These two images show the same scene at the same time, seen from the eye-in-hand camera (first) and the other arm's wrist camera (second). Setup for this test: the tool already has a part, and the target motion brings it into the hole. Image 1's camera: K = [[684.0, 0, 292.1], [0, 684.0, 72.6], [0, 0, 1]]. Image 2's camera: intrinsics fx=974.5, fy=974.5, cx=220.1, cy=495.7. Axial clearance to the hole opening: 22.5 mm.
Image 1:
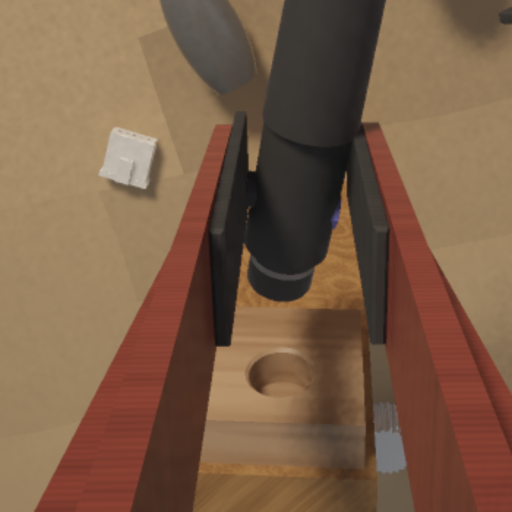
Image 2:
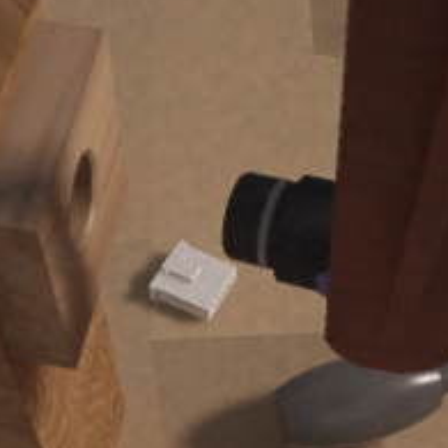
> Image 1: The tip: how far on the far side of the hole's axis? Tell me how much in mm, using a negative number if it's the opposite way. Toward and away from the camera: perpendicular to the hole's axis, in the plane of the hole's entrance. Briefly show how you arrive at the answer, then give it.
Image 1: tip at [278, 279], hole at [280, 371]
Image 2: tip at [238, 215], hole at [84, 199]
Let g be the gap along the axis, d the offset away from image 1's camera, and s the offset to the right in image 1
s ≈ 0.1 mm
In image 1 it looks 15.7 mm out along the axis: 0.76 g + 0.65 d = 15.7
In image 2 it looks 21.3 mm out along the axis: 0.96 g + 0.22 d - 0.14 s = 21.3
Solving: g = 22.8 mm, d = -2.5 mm
Final answer: -2.5
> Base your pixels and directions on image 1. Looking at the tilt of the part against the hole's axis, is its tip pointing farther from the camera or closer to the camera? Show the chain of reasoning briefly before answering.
If it were straight, the part would be seen about 56° from end-on
It's seen about 49° from end-on
Its tail end leans 56 - 49 = 7° closer to the camera, so its tip points farther from the camera
Final answer: Farther
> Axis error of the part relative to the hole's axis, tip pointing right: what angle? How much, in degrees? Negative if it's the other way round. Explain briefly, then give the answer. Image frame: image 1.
Tip at [278, 279]
50 mm back along its center line: [328, 32]
If it were straight, that would be at [271, 17]
The difference has a component of 54.7 px right
At about 6.2 px/mm, that's 54.7 / 6.2 = 8.8 mm
Its tail end leans asin(8.8 / 50) = 10° that way, so its tip points left
Final answer: -10
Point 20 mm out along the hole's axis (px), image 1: [278, 284]
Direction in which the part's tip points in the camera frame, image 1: [-0.16, 0.90, 0.41]
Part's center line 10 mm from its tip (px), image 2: [305, 231]
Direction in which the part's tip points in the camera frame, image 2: [-0.92, -0.30, 0.26]
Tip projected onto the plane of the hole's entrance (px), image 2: [81, 191]
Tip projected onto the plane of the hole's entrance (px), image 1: [281, 379]
